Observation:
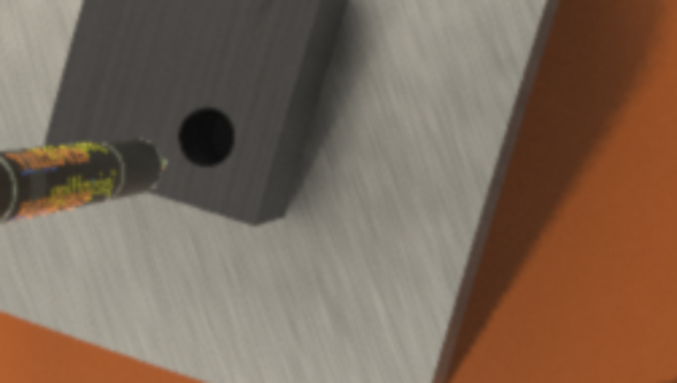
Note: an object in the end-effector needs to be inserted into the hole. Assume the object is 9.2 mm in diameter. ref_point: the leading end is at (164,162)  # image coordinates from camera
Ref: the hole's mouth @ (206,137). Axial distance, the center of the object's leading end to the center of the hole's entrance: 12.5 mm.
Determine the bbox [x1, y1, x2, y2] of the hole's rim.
[178, 107, 234, 167]
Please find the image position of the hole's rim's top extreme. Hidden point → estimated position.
(204,106)
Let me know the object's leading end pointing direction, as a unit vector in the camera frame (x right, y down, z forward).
[-0.03, -0.11, 0.99]
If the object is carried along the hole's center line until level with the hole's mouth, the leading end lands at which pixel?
(186,160)
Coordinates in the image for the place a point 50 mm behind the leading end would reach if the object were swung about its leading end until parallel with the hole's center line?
(50,174)
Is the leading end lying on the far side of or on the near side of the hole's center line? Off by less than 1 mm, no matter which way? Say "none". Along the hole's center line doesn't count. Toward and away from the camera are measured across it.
Far side
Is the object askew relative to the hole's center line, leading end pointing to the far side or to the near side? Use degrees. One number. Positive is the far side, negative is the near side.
-1
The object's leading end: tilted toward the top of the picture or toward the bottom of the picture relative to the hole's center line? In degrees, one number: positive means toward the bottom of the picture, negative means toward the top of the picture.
-1
